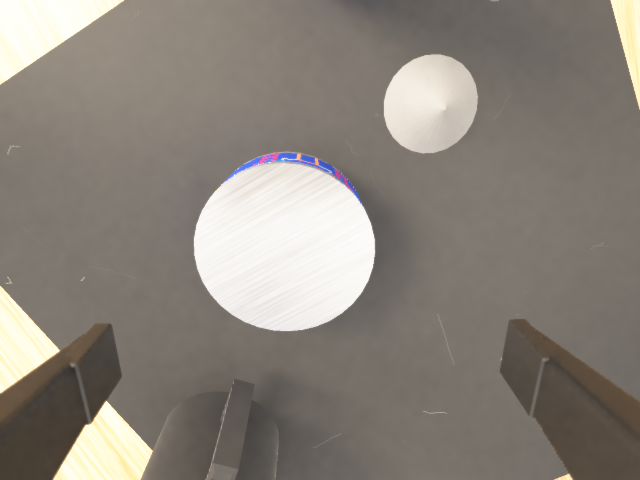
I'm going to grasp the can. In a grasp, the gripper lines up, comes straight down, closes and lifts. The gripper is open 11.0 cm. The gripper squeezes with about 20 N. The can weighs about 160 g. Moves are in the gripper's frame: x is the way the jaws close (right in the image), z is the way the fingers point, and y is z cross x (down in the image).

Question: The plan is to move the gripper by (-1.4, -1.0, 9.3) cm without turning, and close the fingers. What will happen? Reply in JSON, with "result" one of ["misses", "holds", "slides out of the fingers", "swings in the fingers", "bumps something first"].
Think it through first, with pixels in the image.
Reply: Open fingertips: (169, 218) and (395, 217)
Their height above the table: 2.3 cm
Way in: clear.
The fingers overlap it by 1.2 cm from their tips.
Width at the pads: 8.3 cm
Once gripped, the pads press on it about 5° from head-on.
Weight: about 160 g
Center of mass: (287, 240), 1.4 cm horizontally from the middle of where it's gripped
The pads can hold that.
Answer: {"result": "holds"}
